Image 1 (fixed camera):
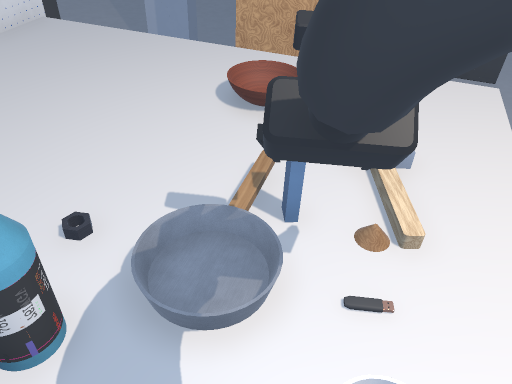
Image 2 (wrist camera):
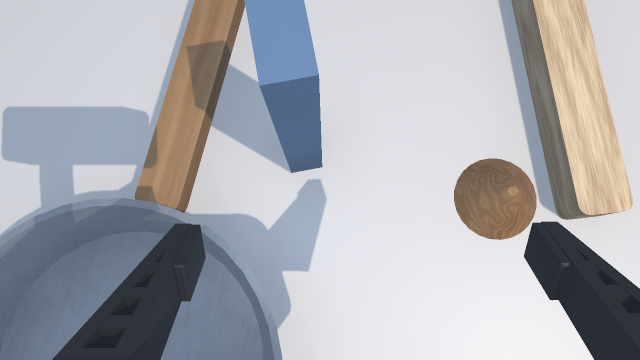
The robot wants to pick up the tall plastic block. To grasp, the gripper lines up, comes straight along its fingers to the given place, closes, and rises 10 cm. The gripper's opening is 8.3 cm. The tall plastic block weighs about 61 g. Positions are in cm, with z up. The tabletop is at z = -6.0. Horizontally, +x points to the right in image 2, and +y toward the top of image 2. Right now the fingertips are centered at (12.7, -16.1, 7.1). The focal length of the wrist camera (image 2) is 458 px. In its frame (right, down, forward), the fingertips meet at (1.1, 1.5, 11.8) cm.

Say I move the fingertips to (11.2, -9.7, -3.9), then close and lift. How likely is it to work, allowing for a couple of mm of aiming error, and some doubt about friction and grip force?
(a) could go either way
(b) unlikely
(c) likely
c
